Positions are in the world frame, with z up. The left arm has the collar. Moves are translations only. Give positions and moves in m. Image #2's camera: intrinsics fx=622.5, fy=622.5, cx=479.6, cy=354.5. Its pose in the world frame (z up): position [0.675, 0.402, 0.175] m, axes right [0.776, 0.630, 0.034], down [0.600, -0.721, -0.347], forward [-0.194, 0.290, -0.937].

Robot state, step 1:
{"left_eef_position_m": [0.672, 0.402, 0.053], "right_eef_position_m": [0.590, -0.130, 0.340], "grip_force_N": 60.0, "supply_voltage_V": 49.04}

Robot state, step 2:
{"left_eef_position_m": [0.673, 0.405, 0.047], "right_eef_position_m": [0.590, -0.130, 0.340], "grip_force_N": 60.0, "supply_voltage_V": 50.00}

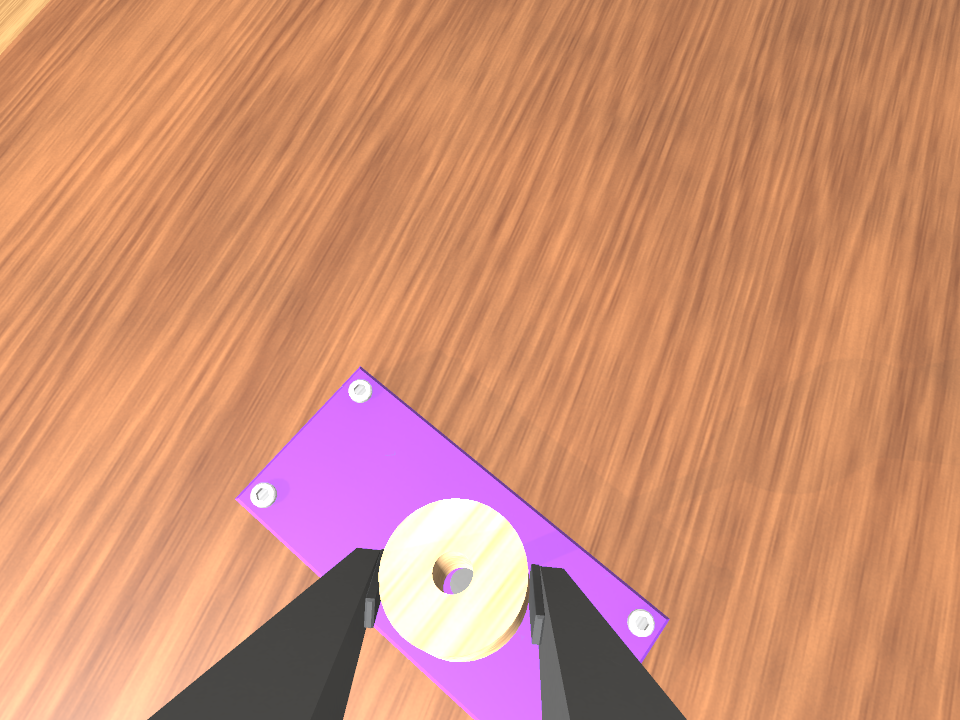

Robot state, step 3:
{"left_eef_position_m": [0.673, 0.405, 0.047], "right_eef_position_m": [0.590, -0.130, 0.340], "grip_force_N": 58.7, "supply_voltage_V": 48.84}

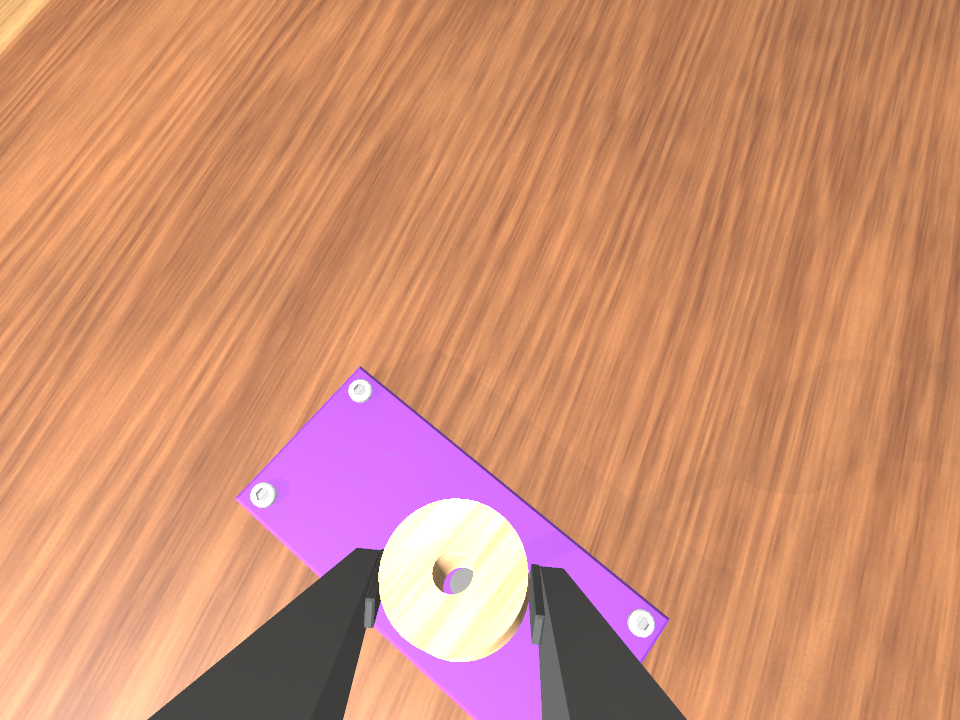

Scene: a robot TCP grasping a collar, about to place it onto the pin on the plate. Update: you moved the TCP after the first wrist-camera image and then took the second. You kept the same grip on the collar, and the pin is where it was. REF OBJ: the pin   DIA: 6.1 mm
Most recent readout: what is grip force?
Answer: 58.7 N

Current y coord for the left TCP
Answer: 0.405
